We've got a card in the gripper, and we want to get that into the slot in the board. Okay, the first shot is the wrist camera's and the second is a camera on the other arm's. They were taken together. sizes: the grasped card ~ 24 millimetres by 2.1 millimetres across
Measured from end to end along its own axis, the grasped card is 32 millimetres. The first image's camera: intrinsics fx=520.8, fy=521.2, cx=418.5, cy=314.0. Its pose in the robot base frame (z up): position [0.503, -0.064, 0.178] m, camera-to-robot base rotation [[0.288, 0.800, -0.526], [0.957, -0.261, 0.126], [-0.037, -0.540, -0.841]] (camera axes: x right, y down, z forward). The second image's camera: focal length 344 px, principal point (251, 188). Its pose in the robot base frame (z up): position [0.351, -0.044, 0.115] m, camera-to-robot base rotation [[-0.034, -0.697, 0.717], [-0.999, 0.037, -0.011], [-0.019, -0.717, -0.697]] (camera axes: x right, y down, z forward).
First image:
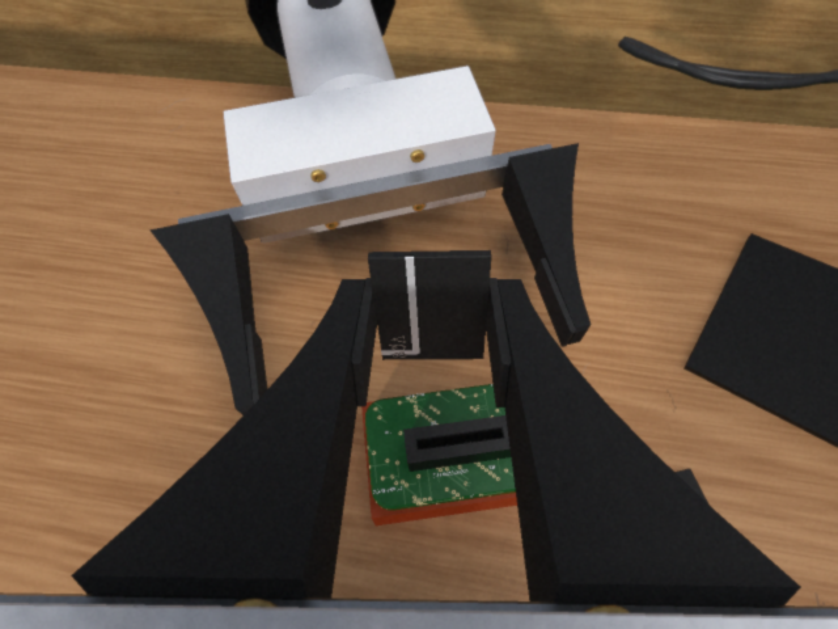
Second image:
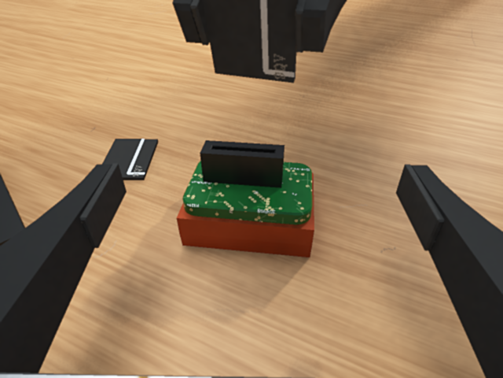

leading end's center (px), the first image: (432, 356)
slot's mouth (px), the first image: (460, 438)
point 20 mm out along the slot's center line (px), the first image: (464, 420)
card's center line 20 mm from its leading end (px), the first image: (430, 297)
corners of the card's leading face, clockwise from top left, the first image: (383, 353), (483, 352), (483, 359), (382, 360)
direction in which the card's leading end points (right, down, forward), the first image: [0.04, 0.68, 0.73]
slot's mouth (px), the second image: (242, 148)
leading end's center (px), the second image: (254, 76)
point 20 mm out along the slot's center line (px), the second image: (241, 99)
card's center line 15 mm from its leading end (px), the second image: (251, 27)
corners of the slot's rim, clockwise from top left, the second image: (212, 145), (275, 149), (274, 152), (210, 148)
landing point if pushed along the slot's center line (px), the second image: (254, 168)
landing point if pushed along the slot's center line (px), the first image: (432, 398)

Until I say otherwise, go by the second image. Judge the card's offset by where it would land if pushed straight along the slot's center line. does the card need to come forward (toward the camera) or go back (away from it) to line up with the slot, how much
back, 13.6 mm

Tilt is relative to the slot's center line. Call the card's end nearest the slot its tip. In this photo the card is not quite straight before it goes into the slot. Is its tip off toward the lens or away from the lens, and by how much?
Away from the lens, 17°

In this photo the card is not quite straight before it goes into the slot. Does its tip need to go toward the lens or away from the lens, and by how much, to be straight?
Toward the lens, 17°

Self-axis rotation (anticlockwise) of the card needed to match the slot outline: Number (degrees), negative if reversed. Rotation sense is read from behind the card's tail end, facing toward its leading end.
8

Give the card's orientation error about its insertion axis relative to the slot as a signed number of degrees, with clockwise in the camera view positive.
8°

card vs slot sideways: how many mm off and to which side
4.2 mm, right

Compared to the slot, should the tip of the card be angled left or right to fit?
Left.

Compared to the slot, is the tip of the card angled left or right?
Right.

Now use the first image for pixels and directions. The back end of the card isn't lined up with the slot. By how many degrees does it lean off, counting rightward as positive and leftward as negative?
-3°

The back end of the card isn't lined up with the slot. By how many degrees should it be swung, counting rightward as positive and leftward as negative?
+3°

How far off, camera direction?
11.0 mm too far from the camera.

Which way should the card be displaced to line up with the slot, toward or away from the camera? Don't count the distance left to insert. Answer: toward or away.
toward

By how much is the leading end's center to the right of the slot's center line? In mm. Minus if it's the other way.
-9.1

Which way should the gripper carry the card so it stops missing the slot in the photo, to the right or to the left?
It should carry it to the right.
